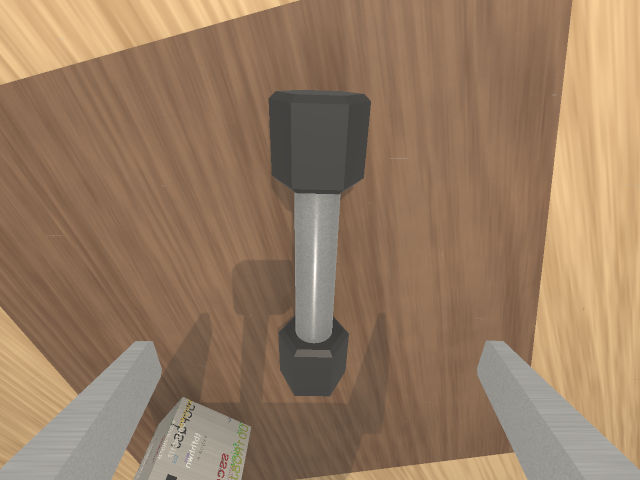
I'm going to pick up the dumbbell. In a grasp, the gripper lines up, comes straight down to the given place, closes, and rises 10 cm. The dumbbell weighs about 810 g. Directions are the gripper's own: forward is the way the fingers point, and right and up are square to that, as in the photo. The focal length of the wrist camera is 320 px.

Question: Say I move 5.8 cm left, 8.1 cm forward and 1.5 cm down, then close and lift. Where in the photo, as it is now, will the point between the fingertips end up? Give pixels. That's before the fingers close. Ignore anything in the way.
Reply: (220, 265)

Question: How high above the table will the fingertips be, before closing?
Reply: 2.0 cm

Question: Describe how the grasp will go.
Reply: A finger hits the dumbbell on the way in.
